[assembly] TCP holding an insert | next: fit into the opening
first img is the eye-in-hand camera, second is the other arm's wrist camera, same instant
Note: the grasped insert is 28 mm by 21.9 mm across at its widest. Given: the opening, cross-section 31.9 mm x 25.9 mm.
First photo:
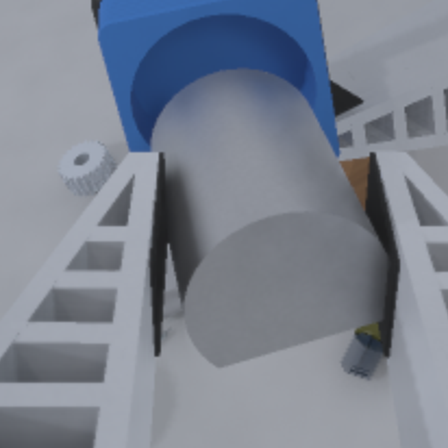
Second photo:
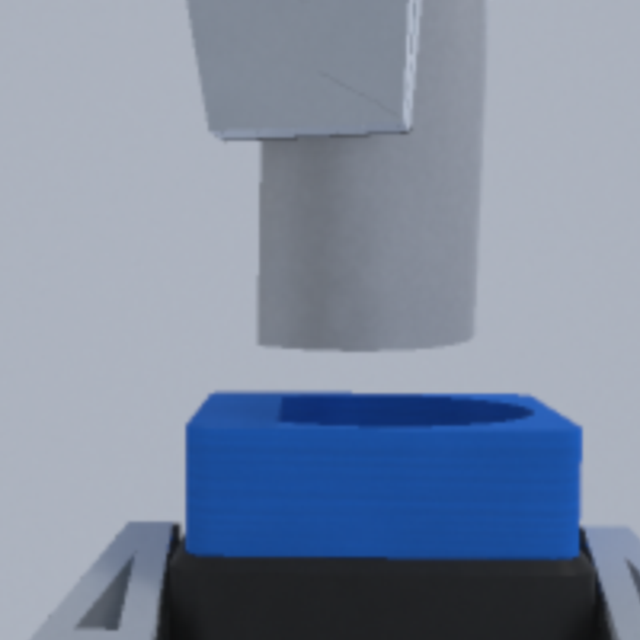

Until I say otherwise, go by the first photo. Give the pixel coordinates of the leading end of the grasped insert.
(234, 143)
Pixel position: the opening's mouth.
(223, 98)
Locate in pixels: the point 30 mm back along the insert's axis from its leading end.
(273, 255)
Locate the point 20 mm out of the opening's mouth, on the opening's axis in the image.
(235, 164)
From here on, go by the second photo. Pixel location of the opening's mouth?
(376, 409)
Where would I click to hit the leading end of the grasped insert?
(336, 330)
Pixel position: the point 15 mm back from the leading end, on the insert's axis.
(340, 180)
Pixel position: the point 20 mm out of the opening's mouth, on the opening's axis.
(379, 211)
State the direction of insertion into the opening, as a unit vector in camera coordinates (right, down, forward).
[-0.01, 0.99, 0.11]
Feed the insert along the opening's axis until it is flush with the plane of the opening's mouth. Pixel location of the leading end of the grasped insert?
(335, 408)
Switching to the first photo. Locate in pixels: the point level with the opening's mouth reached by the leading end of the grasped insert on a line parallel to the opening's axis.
(229, 118)
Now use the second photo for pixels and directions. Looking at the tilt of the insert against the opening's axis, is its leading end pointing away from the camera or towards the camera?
away
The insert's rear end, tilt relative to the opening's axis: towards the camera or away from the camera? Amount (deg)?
towards, 5 deg
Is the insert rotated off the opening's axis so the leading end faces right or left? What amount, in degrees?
left, 1 deg
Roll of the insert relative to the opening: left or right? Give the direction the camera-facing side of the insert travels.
right
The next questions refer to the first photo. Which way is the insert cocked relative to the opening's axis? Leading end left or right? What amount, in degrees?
left, 5 deg
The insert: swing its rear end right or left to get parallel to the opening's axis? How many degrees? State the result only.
left, 5 deg
